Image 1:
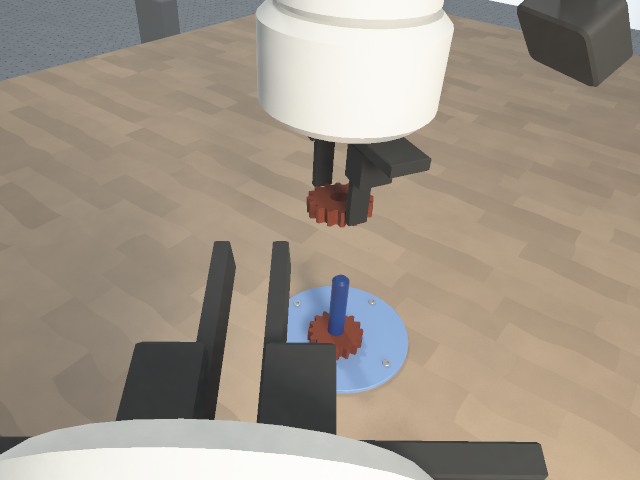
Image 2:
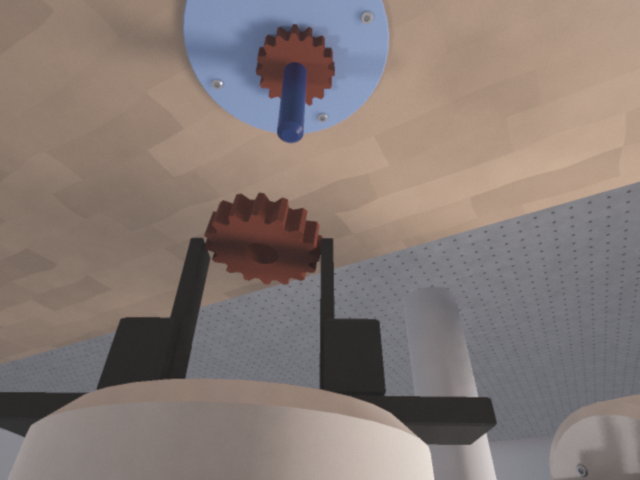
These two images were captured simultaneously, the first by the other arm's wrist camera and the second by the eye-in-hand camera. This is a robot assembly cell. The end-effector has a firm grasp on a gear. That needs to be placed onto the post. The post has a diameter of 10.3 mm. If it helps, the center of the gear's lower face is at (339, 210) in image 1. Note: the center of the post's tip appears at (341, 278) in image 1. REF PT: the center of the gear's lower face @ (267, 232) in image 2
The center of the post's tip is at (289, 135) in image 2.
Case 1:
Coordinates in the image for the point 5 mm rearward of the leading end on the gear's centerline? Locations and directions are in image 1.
(339, 202)
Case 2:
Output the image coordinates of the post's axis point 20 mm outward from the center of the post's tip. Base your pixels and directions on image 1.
(344, 251)
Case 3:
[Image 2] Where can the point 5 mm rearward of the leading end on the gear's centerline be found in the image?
(263, 244)
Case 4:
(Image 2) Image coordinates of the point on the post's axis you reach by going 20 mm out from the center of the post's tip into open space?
(286, 172)
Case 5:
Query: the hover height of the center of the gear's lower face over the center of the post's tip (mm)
44.9
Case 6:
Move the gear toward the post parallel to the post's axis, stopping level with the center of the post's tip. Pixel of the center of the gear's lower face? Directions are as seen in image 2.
(277, 140)
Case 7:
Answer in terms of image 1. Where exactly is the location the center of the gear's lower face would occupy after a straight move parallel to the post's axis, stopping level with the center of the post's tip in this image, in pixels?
(333, 273)
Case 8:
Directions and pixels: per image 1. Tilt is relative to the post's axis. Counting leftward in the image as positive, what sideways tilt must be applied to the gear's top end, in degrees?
-3°
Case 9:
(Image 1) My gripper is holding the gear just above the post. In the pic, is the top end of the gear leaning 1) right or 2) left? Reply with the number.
2
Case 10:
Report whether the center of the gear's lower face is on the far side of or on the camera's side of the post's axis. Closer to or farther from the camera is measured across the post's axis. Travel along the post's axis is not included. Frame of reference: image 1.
far side
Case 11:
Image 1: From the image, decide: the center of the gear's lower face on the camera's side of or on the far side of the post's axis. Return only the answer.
far side
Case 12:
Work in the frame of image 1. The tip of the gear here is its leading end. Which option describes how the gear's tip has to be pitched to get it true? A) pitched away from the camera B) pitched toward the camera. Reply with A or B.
A
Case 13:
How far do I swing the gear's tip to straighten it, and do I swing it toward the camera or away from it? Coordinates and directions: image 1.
5°, away from the camera
